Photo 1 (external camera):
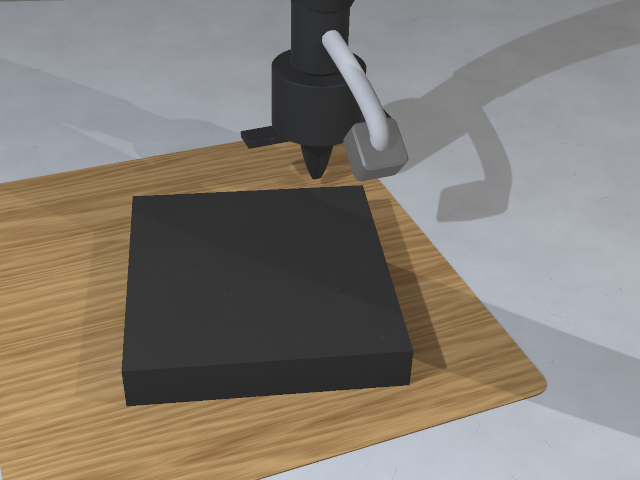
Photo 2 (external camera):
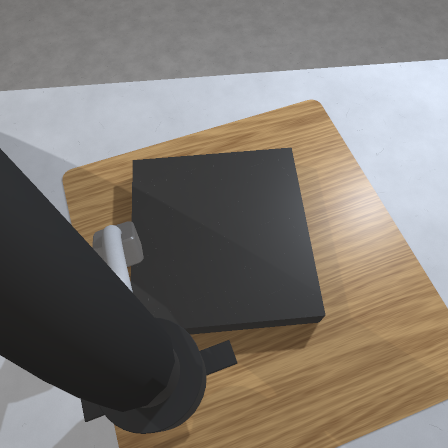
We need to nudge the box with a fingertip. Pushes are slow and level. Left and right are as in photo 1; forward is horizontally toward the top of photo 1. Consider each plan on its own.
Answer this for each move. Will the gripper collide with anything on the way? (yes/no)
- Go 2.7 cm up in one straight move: no
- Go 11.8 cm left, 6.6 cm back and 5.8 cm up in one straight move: no
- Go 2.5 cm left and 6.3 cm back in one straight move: yes
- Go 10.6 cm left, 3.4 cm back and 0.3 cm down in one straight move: no
